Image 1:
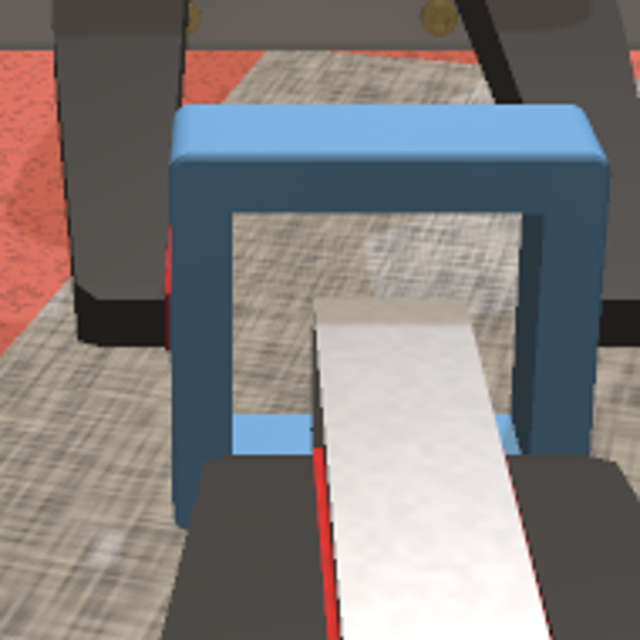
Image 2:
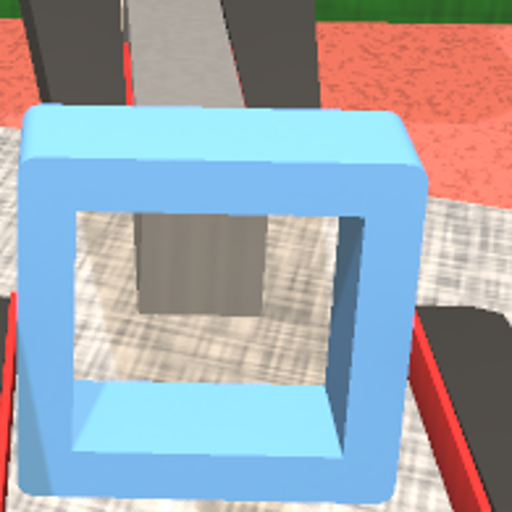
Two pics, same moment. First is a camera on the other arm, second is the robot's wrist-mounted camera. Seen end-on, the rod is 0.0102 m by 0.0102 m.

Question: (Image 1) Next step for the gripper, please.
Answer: It's lined up and straight, so slide it straight on.
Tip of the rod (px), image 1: (386, 364)
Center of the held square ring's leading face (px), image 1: (384, 352)
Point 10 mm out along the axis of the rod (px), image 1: (375, 296)
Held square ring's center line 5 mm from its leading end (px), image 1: (379, 317)
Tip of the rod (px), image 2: (202, 261)
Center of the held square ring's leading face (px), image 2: (204, 273)
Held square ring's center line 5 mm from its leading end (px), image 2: (209, 307)
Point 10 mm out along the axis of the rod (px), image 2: (212, 331)
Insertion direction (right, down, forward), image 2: [0.02, -0.34, 0.94]
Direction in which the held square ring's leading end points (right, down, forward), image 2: [0.02, -0.34, 0.94]
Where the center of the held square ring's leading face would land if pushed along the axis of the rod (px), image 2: (202, 261)
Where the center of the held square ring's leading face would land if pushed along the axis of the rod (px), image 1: (386, 364)
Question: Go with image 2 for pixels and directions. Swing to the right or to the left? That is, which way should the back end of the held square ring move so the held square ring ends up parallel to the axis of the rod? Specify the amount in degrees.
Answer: 0°
